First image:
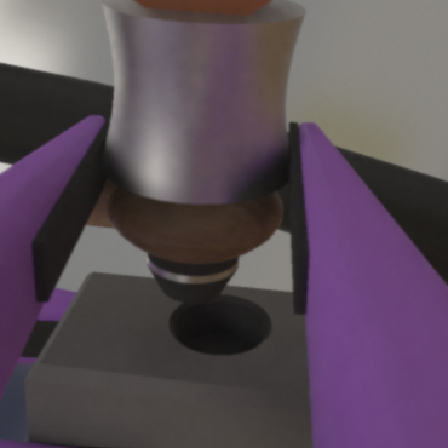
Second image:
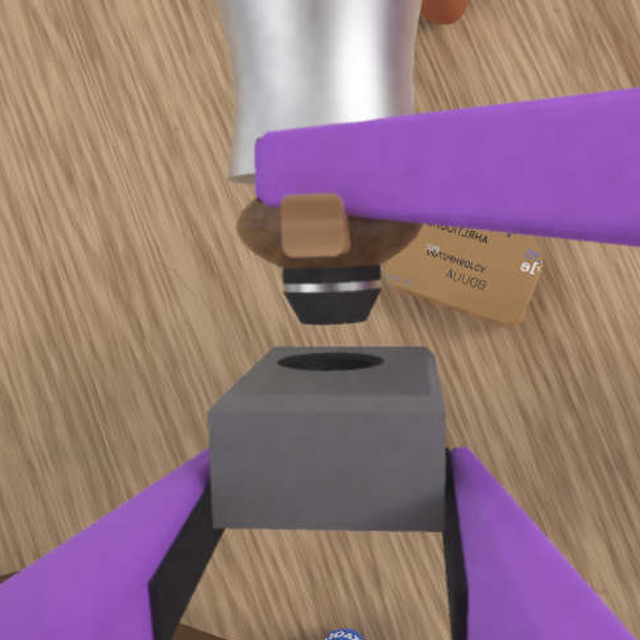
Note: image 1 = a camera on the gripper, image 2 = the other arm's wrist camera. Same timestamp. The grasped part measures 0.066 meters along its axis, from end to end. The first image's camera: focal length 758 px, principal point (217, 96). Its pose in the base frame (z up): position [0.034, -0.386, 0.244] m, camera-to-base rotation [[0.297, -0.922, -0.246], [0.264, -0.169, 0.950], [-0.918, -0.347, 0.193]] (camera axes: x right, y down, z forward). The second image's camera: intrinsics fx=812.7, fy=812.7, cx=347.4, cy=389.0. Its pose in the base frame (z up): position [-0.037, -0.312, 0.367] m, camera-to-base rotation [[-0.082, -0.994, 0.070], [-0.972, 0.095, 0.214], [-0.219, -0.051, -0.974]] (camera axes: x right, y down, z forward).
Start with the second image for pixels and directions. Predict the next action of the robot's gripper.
Shift the grasped part 4 mm away from the camera. Then slide it straight in.
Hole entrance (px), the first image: (220, 322)
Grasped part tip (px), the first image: (191, 286)
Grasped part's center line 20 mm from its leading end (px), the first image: (197, 158)
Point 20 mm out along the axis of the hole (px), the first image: (223, 201)
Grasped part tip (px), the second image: (333, 321)
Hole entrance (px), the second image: (330, 361)
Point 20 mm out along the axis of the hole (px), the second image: (328, 218)
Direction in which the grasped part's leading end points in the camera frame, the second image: [0.04, 0.98, 0.18]
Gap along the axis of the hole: 6 mm
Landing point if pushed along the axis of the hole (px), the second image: (334, 366)
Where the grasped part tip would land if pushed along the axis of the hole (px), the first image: (191, 323)
